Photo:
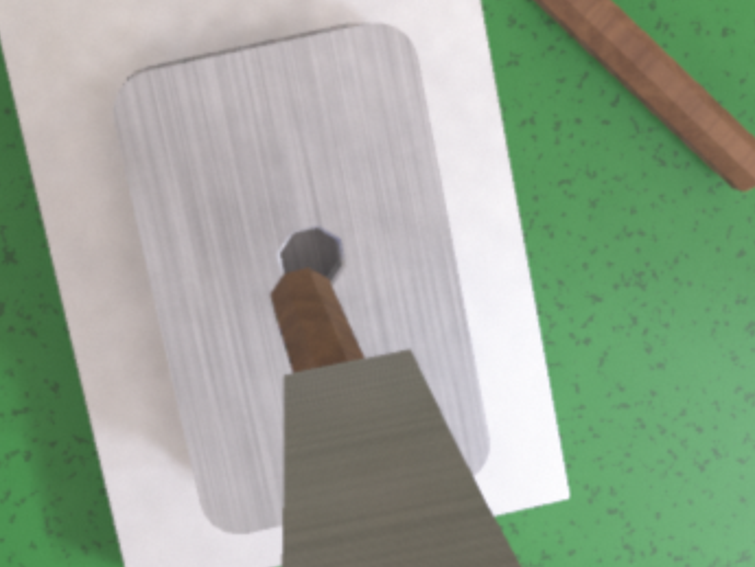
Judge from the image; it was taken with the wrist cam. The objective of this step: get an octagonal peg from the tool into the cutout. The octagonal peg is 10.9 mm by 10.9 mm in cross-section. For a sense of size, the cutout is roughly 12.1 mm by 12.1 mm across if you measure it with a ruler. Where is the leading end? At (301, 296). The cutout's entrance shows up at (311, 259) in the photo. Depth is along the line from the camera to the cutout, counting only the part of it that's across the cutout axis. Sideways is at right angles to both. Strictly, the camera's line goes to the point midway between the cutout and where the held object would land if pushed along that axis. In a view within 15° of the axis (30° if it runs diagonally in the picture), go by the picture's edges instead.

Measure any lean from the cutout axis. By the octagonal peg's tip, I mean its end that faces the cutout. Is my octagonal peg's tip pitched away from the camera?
No.
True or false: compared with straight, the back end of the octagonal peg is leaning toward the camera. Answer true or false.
false
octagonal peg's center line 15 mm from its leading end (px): (315, 334)
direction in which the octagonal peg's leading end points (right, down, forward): [-0.08, -0.27, 0.96]
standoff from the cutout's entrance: 23.6 mm
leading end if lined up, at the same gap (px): (331, 289)
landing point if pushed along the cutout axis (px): (285, 265)
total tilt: 9.3°
